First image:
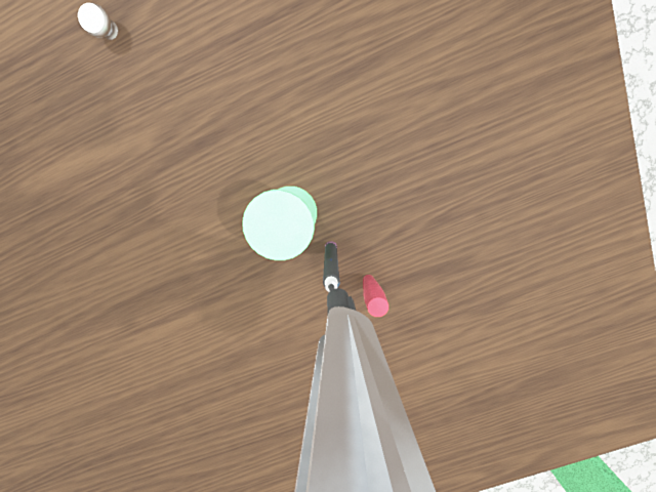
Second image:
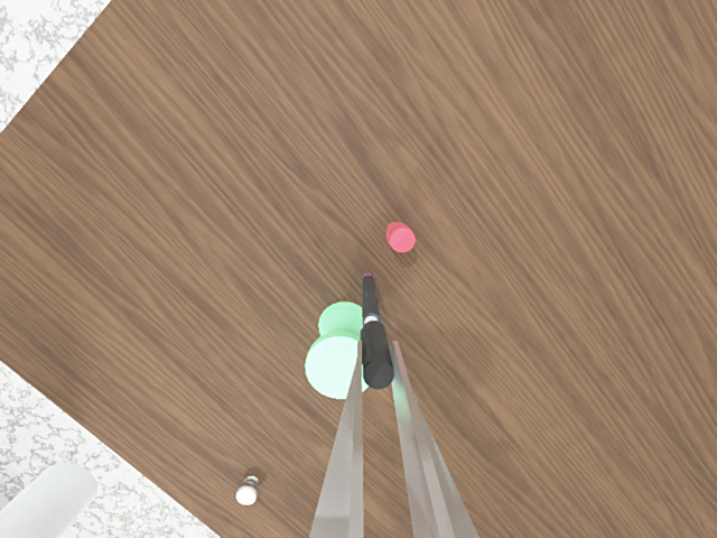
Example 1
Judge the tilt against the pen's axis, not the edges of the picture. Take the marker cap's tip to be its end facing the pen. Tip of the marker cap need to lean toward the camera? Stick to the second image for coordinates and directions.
Yes
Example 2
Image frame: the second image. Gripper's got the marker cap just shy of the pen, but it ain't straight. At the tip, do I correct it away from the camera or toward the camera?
Toward
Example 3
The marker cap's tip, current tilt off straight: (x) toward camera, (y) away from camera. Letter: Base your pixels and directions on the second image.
y
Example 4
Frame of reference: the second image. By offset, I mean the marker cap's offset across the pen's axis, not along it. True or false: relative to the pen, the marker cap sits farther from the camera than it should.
False
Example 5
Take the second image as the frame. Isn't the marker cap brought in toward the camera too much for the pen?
Yes
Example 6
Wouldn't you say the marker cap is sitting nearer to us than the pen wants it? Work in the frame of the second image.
Yes
